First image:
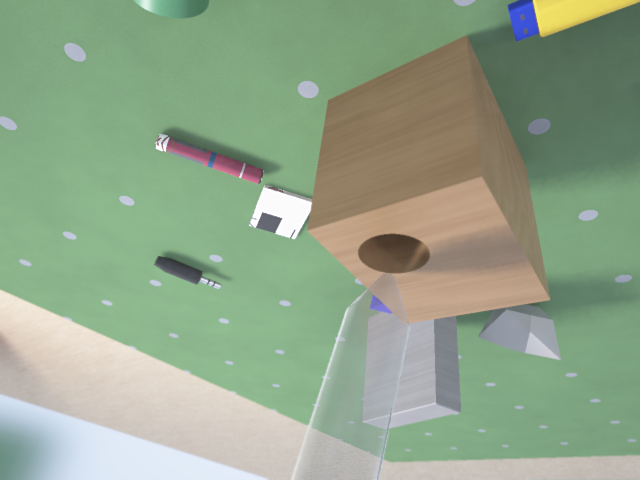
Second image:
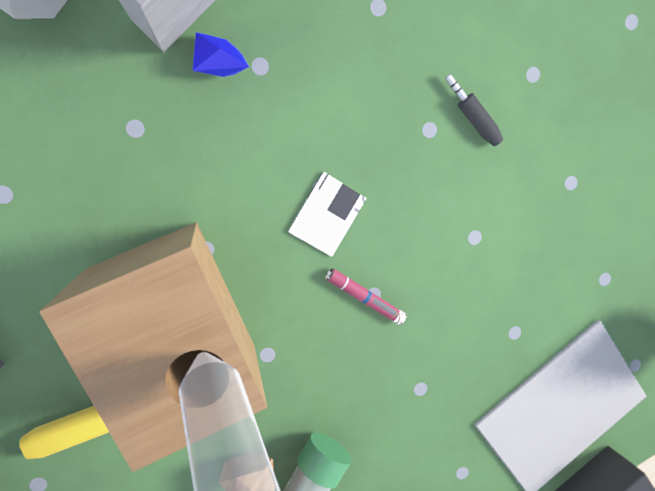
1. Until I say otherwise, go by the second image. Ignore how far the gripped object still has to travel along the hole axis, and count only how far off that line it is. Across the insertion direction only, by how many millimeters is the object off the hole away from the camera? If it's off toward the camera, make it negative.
-9.0 mm
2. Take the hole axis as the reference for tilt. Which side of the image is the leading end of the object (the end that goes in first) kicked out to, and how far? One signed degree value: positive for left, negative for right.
9.4°
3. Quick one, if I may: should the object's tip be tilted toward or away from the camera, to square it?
Away
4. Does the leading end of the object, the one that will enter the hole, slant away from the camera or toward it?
toward
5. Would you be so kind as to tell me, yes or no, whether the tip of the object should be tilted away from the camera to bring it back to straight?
Yes
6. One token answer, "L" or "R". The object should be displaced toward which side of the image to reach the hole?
L
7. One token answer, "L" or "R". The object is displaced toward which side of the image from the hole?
R
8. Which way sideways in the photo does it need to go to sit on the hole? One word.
left
